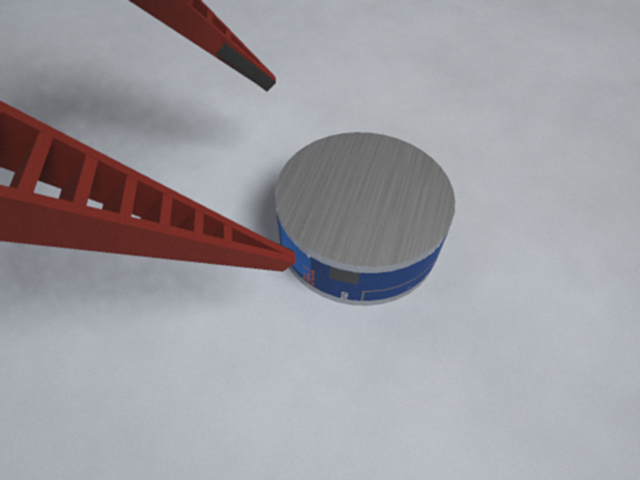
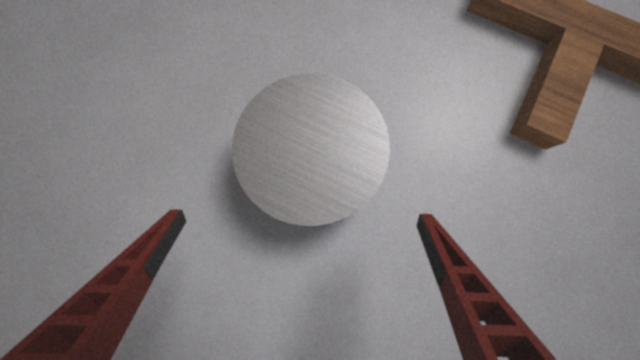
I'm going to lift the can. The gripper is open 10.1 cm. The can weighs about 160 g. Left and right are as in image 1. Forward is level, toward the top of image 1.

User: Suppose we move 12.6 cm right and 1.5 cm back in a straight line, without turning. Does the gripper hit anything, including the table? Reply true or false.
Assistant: false
